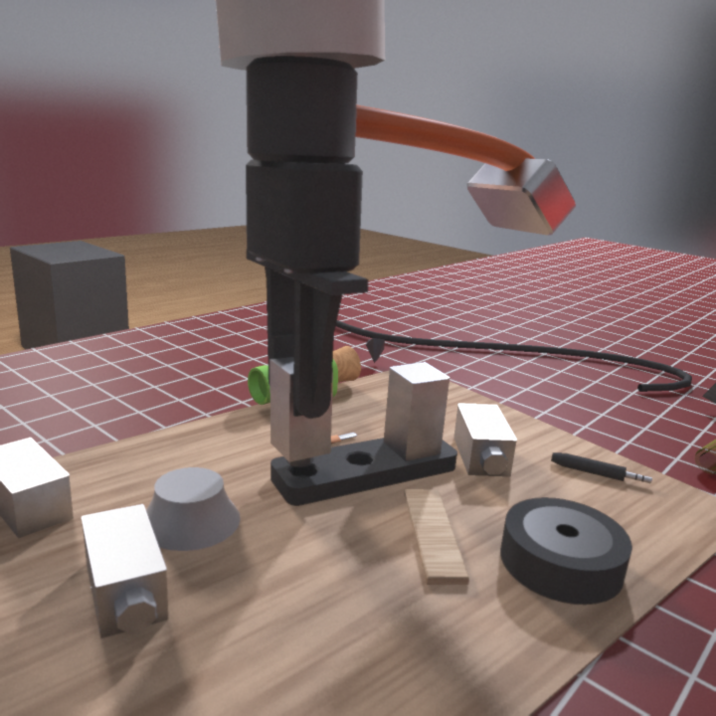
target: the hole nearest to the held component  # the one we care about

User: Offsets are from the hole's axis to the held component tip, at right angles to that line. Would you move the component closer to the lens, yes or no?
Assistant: Yes
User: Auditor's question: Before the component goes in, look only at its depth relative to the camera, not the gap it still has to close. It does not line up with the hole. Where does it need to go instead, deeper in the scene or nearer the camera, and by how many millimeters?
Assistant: Nearer the camera, 2.6 mm
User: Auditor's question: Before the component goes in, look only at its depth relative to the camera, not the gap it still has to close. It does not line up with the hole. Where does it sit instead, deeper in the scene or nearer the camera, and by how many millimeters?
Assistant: Deeper in the scene, 2.6 mm
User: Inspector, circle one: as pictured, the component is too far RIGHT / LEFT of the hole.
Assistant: Left
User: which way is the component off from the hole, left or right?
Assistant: left
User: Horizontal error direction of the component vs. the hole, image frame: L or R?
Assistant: L
